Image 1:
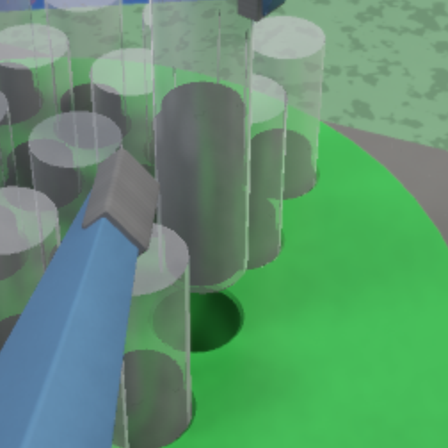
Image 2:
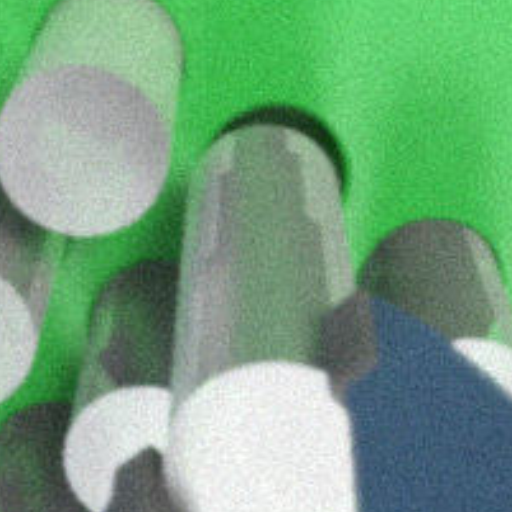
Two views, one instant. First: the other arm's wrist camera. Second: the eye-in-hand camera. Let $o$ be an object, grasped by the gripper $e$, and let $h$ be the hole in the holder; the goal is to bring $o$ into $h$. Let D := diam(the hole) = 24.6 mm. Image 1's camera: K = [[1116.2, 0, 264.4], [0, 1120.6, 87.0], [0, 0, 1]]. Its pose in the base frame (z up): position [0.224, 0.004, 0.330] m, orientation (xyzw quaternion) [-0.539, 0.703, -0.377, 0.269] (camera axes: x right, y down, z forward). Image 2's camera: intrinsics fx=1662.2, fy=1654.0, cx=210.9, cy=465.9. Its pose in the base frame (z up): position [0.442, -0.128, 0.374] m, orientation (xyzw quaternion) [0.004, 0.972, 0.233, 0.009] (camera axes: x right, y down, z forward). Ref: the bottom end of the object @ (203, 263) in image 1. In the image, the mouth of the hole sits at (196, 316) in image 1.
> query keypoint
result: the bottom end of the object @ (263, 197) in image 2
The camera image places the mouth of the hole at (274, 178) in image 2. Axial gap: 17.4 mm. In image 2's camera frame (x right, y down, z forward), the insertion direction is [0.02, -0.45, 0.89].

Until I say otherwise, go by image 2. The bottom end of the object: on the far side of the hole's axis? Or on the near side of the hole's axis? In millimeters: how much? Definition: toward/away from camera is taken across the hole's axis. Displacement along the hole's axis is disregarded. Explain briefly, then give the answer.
Image 2: tip at (263, 197), hole at (274, 178)
Image 1: tip at (203, 263), hole at (196, 316)
Let g be the gap along the axis, d the offset away from image 2's camera, and s the offset to the right in image 2
s ≈ -1.9 mm
In image 2 it looks 2.7 mm out along the axis: 0.3 g + 0.96 d + 0.01 s = 2.7
In image 1 it looks 13.8 mm out along the axis: 0.69 g - 0.19 d - 0.7 s = 13.8
Solving: g = 17.4 mm, d = -2.6 mm
Final answer: near side, 2.6 mm
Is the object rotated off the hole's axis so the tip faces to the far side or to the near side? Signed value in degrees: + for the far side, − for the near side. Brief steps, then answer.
If it were straight, the object would be seen about 18° from end-on
It's seen about 18° from end-on
Its tail end leans 18 - 18 = 0°
Final answer: 0
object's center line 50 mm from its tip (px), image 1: (202, 114)
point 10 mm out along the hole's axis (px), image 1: (196, 290)
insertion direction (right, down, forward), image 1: [-0.03, 0.82, 0.57]
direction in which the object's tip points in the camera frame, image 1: [-0.03, 0.82, 0.57]
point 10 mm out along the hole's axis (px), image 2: (275, 197)
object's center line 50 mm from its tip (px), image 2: (267, 312)
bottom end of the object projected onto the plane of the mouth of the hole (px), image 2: (262, 165)
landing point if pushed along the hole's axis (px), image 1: (203, 309)
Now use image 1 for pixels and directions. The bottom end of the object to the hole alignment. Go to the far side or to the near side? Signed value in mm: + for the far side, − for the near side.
-2.5
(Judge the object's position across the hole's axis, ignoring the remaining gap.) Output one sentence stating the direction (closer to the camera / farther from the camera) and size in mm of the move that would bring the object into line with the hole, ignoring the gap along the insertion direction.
Move it 2.5 mm closer to the camera.
